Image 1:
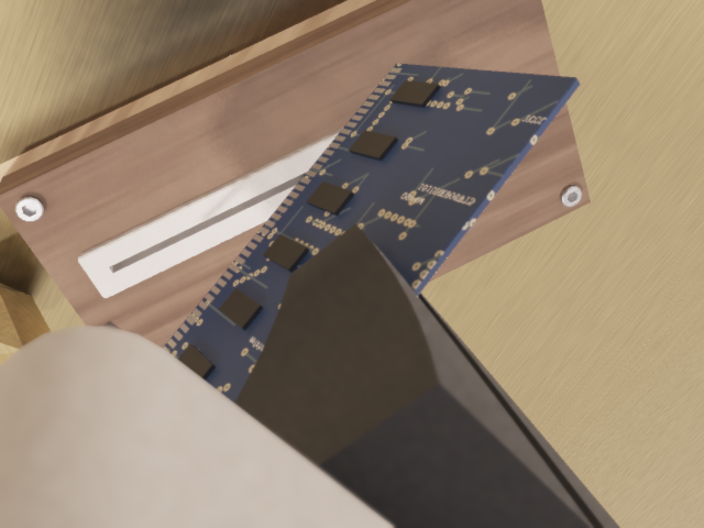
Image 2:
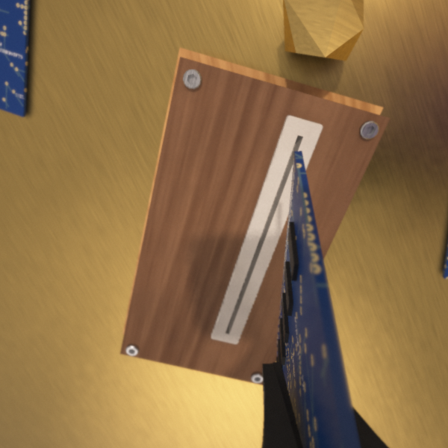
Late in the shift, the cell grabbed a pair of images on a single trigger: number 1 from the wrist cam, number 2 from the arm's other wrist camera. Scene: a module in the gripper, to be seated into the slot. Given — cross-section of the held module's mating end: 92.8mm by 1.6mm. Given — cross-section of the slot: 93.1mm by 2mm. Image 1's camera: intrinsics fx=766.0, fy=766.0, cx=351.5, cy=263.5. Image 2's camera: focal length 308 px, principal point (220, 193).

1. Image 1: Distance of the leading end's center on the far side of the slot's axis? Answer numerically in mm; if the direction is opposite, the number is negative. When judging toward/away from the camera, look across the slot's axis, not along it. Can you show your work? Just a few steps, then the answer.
Image 1: leading end at (266, 225), slot at (283, 187)
Image 2: leading end at (285, 275), slot at (258, 248)
Let g be the gap along the axis, d the offset away from image 1's camera, and s the offset to the right in image 1
s ≈ -7.1 mm
In image 1 it looks 5.7 mm out along the axis: 0.39 g + 0.92 d + 0.04 s = 5.7
In image 2 it looks 9.5 mm out along the axis: 0.53 g - 0.39 d + 0.75 s = 9.5
Solving: g = 25.0 mm, d = -4.1 mm
So: -4.1
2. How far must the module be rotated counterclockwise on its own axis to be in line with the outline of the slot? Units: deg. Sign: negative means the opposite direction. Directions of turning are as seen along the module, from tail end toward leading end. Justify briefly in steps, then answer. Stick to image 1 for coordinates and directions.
Across its leading end, its midline runs from (131, 389) to (391, 73)
Matched to the slot, that would run from (86, 346) to (419, 123)
So it's rolled about 18° counterclockwise
So: -18
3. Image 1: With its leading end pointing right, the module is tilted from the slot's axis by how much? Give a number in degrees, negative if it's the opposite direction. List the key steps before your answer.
Leading end at (266, 225)
20 mm back along its center line: (312, 247)
If it were straight, that would be at (283, 266)
The difference has a component of 33.7 px right
At about 5.21 px/mm, that's 33.7 / 5.21 = 6.5 mm
Its tail end leans asin(6.5 / 20) = 19° that way, so its leading end points left
So: -19
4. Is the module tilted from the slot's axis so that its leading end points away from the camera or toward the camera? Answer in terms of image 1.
away
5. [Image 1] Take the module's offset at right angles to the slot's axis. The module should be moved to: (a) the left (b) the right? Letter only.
b
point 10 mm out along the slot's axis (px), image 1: (291, 202)
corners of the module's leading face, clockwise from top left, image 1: (389, 70), (393, 75), (134, 391), (129, 387)
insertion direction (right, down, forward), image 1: [-0.25, -0.44, 0.86]
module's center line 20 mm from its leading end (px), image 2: (290, 339)
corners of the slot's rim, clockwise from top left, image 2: (295, 140), (301, 142), (230, 331), (226, 330)
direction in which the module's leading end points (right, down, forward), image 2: [0.09, -0.65, 0.76]
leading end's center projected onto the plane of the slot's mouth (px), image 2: (274, 236)
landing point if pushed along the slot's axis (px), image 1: (250, 184)
